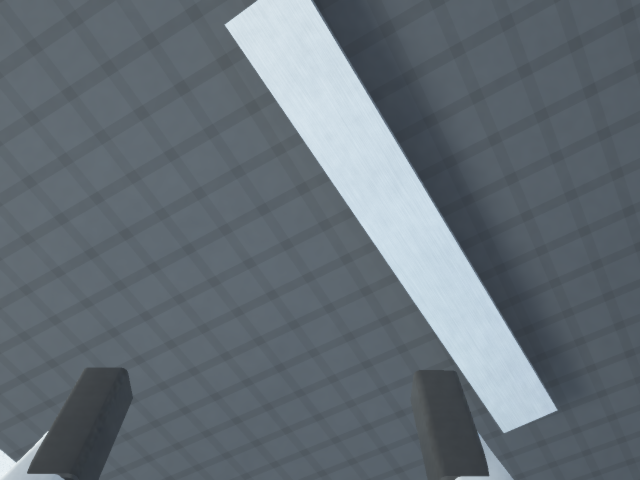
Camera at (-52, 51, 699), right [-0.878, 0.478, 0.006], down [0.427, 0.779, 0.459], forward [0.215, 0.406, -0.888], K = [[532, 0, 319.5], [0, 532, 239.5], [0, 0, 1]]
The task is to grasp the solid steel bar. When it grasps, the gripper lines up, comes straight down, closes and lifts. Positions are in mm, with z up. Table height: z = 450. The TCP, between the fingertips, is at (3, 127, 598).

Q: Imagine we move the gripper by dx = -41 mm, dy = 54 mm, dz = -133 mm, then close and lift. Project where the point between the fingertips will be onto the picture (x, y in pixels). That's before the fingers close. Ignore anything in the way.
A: (419, 238)

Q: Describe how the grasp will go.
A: It slips out of the fingers as they lift.
